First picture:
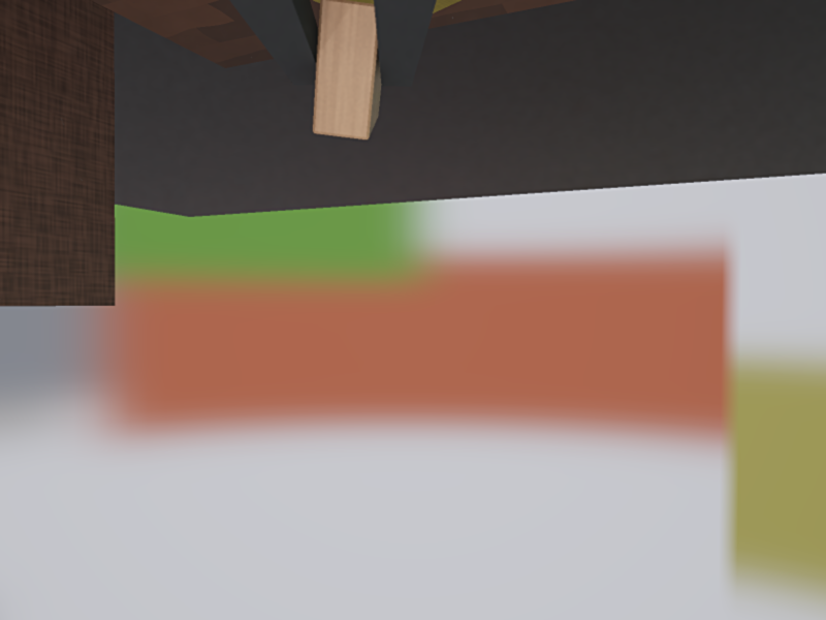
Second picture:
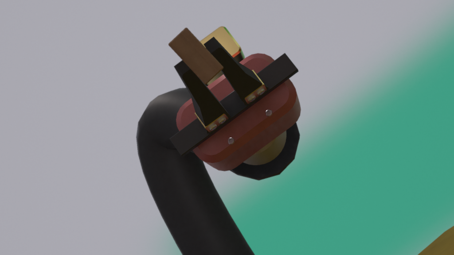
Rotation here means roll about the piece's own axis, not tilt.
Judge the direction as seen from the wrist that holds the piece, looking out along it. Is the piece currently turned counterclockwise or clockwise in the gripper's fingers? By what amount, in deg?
clockwise, 6.3°
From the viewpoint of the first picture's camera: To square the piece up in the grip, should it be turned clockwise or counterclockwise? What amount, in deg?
counterclockwise, 6.3°
